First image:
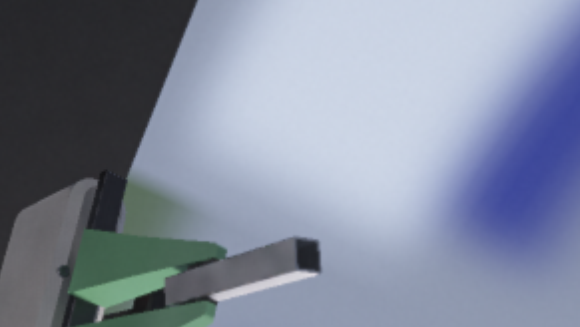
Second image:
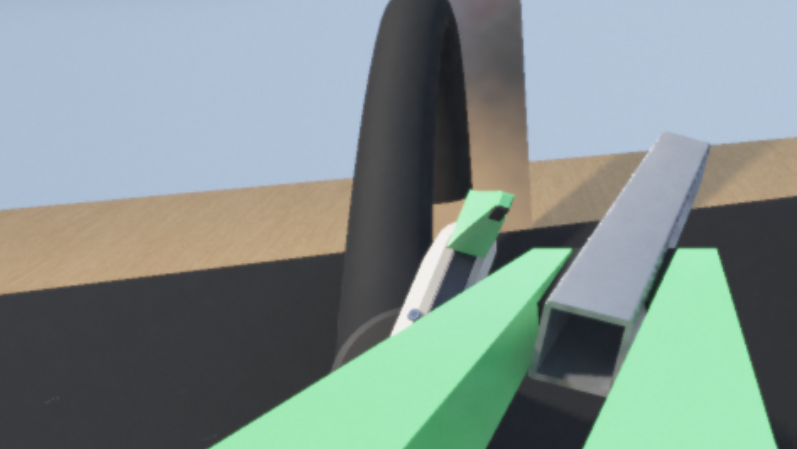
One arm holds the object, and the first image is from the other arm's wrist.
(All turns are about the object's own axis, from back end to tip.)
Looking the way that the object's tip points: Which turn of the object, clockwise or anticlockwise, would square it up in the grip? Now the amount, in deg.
16° anticlockwise
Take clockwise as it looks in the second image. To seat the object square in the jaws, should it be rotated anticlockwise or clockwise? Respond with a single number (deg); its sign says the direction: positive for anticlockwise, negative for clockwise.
16
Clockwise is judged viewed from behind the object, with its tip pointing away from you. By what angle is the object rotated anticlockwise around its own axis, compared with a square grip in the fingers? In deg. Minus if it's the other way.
-16
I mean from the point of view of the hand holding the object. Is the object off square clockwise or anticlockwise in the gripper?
clockwise
